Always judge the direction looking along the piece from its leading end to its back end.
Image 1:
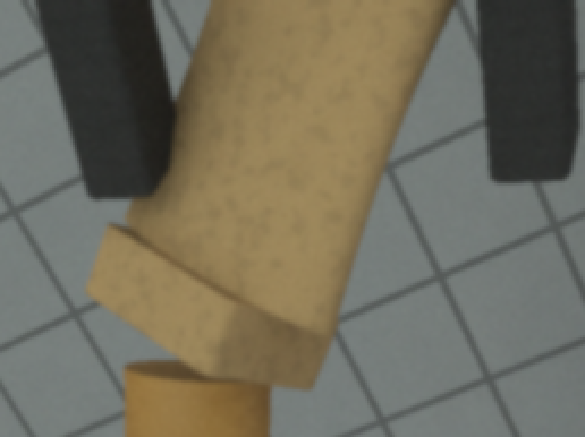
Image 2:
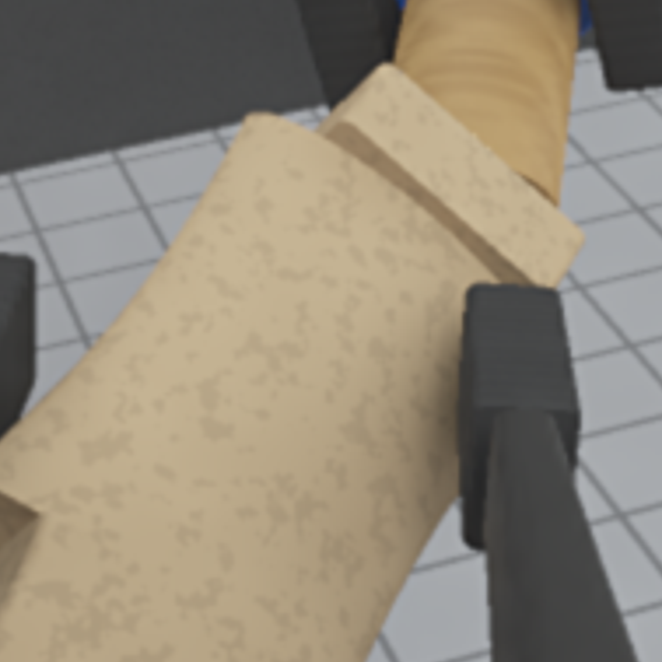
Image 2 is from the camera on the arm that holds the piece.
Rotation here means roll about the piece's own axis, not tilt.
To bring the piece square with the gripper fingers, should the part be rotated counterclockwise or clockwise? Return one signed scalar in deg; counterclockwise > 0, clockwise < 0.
-30.4
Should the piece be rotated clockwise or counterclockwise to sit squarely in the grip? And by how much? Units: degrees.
clockwise, 30.4°
